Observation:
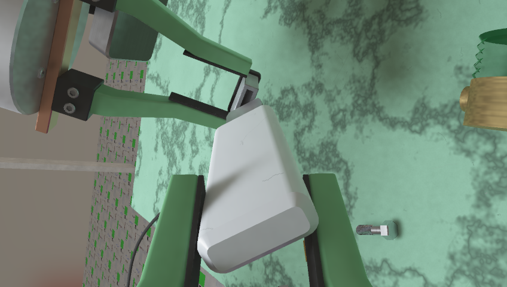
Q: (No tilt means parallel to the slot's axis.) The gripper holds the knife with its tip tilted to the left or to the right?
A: The tip is tilted to the left.
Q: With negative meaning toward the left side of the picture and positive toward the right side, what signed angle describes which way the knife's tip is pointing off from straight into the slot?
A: -2.0°
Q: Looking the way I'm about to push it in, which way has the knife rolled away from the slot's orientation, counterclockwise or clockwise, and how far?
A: Clockwise, 41.4°.
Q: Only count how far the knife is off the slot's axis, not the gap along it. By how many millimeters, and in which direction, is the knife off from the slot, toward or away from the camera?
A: 1.8 mm toward the camera
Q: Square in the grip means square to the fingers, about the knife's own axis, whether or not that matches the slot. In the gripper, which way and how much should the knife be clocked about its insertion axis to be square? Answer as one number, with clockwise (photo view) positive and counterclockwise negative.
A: 26.8°
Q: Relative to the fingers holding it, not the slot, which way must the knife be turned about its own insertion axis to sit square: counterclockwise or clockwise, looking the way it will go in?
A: Clockwise
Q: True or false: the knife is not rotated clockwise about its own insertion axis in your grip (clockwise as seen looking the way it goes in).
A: True
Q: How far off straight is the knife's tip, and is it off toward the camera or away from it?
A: 5.9°, away from the camera
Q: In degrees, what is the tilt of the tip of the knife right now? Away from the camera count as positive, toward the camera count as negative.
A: +5.9°
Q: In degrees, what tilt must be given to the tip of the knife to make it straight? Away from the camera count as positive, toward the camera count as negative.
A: -5.9°
